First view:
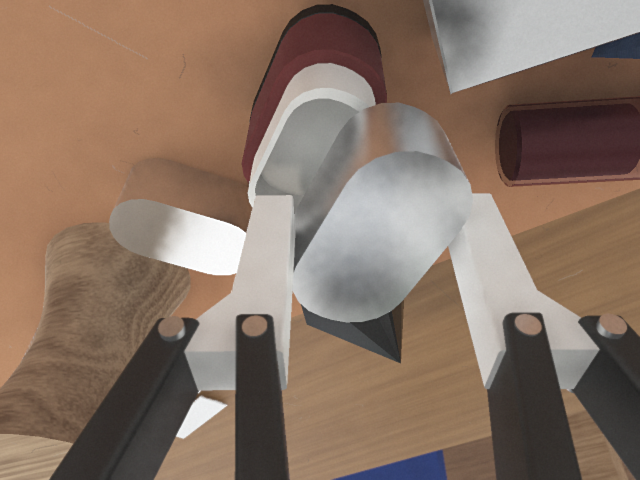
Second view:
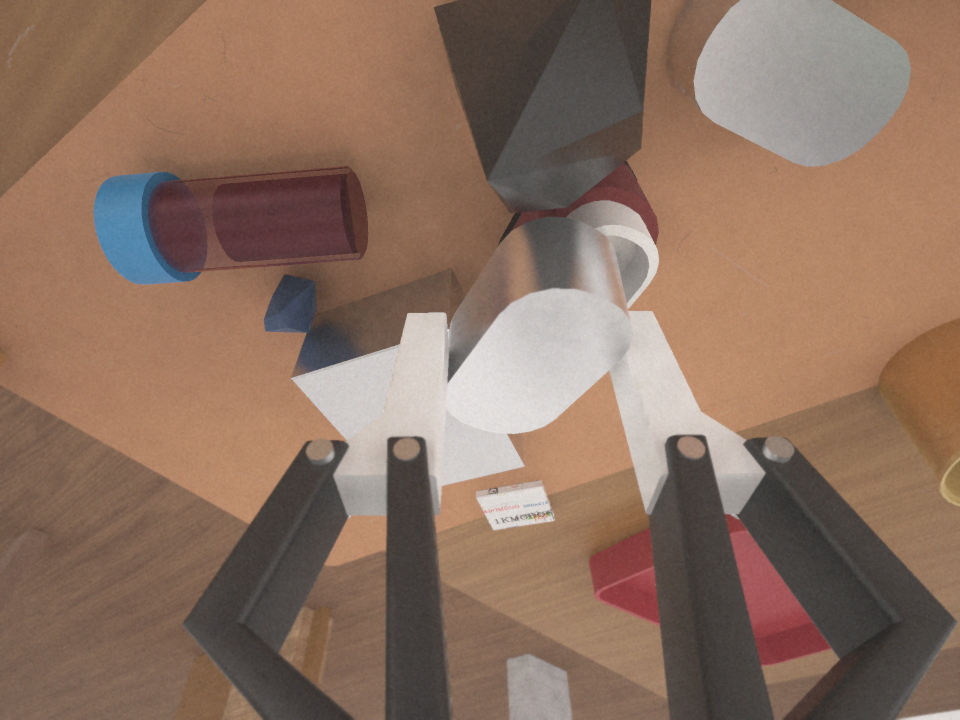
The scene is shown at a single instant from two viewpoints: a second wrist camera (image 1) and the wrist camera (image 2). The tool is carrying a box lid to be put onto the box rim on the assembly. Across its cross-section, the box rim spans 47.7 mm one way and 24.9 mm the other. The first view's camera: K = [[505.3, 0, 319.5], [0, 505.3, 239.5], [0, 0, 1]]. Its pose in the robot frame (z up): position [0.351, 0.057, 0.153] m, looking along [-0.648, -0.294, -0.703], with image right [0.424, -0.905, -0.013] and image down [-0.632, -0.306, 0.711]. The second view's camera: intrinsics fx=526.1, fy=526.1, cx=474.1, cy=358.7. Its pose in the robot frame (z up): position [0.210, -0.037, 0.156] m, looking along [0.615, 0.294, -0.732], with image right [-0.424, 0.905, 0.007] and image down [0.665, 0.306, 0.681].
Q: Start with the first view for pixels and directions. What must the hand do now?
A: Swing the box lid's back end 3° to the left and 6° further from the camera, pivoting on its leading end. Shift the box lid 15 mm to the left and 5 mm nearer to the camera. Then guide it straight on.

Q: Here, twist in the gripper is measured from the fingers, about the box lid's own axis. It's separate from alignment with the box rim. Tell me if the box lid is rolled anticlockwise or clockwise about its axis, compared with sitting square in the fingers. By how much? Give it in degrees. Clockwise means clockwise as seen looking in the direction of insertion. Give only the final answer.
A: Clockwise, 27°

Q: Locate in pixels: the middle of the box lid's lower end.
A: [366, 191]

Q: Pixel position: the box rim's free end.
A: [309, 166]

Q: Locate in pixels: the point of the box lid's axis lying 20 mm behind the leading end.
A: [375, 238]

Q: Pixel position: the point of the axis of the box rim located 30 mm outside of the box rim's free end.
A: [305, 246]

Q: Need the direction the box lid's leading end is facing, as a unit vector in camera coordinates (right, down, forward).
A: [-0.03, -0.63, 0.78]

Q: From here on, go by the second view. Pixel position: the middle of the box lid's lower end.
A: [527, 301]

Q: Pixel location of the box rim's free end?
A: [582, 303]

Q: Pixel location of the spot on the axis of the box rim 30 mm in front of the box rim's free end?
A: [603, 383]

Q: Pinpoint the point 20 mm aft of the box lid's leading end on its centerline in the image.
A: [529, 360]

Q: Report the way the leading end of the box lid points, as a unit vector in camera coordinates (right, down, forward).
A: [0.04, -0.76, 0.65]

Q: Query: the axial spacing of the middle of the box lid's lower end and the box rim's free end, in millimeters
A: 5 mm

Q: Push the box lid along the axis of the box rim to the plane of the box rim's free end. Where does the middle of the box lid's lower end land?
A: [526, 289]

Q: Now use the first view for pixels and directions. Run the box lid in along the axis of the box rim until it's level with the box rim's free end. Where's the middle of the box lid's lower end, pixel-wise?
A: [365, 179]

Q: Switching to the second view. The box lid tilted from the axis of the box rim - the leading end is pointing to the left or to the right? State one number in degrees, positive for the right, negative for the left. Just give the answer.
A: 4

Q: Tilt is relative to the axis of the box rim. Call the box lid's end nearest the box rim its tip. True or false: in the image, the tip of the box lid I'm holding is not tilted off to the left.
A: True

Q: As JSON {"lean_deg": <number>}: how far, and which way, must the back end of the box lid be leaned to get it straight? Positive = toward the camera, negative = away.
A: {"lean_deg": 5}

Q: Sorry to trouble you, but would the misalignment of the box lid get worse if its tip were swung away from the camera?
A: No
